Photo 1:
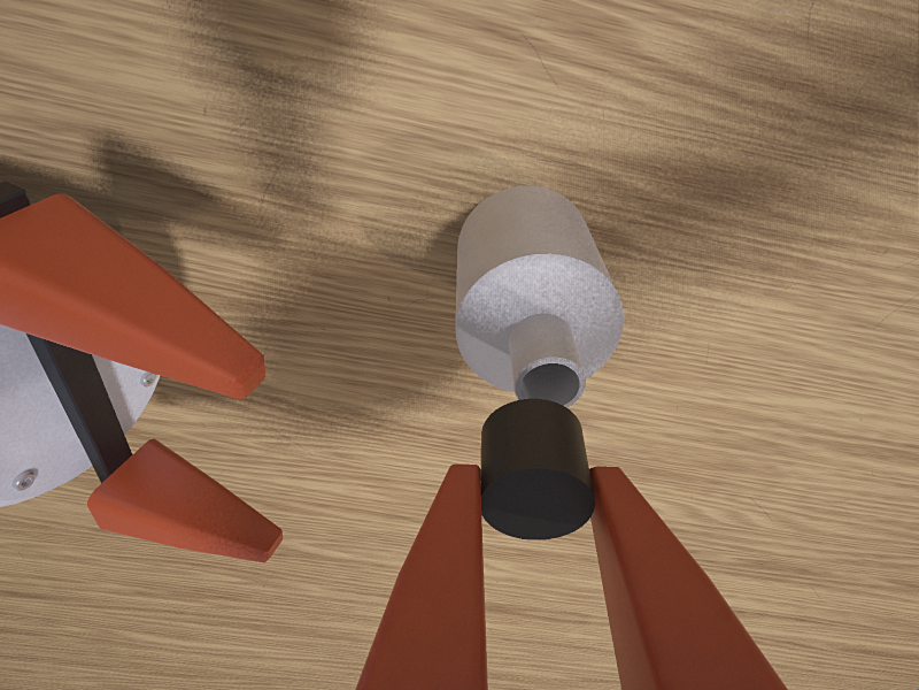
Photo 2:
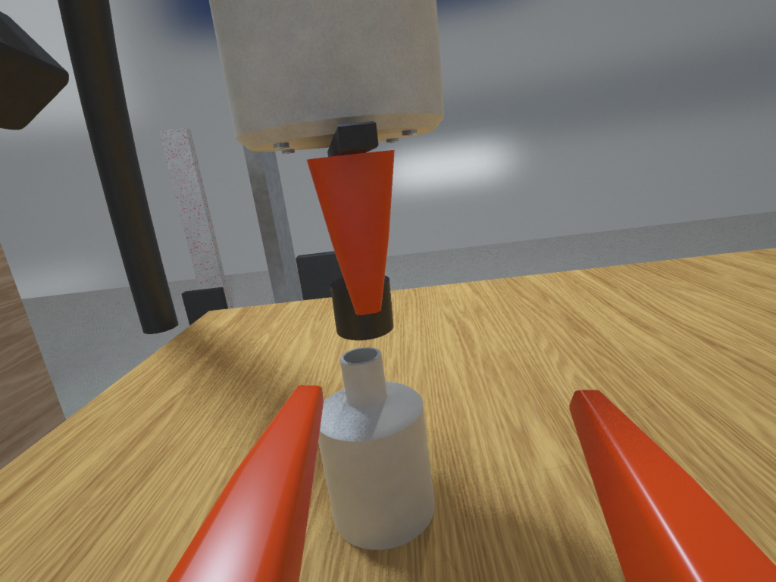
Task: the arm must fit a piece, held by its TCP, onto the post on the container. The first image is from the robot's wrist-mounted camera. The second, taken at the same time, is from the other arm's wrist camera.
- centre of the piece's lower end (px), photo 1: x=531, y=434
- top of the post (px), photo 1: x=550, y=386
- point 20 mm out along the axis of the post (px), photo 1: x=561, y=445
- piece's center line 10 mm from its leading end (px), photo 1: x=533, y=468
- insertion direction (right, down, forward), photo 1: [0.01, -0.57, 0.82]
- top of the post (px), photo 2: x=360, y=355
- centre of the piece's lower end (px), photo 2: x=365, y=328
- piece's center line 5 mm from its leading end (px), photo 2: x=363, y=317
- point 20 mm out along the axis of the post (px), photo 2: x=353, y=310
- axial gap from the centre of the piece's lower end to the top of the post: 13 mm
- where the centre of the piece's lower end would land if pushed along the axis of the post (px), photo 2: x=369, y=359
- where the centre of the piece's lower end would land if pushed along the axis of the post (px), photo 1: x=526, y=396
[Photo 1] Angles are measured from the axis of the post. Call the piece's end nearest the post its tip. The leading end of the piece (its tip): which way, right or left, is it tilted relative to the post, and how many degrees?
Right, 2.7°
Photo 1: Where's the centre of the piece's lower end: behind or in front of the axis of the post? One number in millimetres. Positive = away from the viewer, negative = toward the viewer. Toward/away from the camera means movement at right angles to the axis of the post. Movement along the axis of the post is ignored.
2
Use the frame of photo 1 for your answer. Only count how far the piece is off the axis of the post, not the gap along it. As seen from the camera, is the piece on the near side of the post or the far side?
far
